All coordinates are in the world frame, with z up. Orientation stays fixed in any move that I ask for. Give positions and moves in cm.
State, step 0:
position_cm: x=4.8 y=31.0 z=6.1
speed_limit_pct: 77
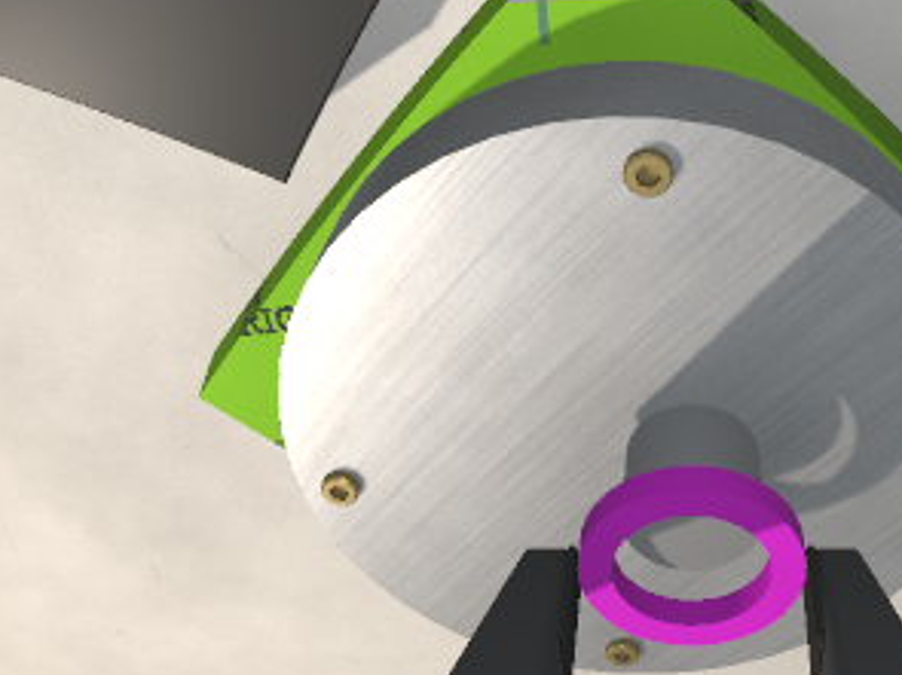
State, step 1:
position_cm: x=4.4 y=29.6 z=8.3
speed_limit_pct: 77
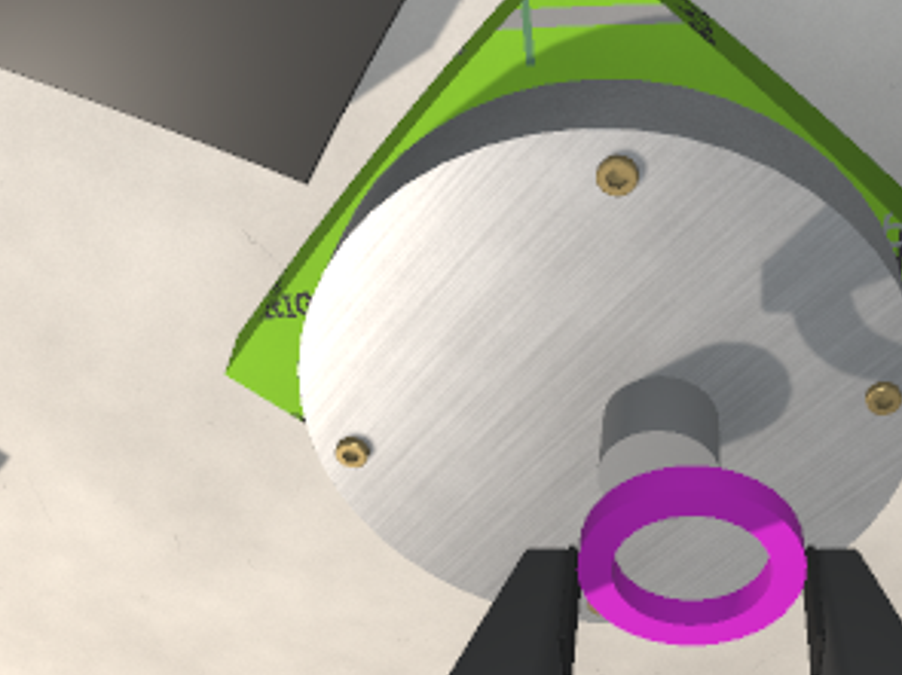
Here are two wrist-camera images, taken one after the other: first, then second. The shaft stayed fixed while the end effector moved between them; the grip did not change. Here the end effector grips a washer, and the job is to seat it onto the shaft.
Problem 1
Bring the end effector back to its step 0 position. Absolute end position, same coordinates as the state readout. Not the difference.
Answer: x=4.8 y=31.0 z=6.1
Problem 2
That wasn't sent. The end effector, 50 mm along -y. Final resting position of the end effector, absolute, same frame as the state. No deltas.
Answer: x=4.4 y=24.6 z=8.3
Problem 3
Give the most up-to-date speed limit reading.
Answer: 77%
